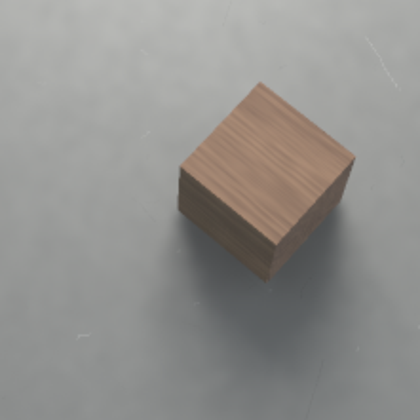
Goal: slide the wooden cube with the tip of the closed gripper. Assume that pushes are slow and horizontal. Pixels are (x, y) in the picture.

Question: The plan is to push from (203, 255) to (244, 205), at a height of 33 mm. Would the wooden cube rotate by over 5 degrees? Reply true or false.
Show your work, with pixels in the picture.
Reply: In the picture, it goes mostly up.
The center of mass is at (263, 184).
The push's line passes through the center of mass.
Pushing up, through the center of mass, slides it with almost no turn.
Answer: false
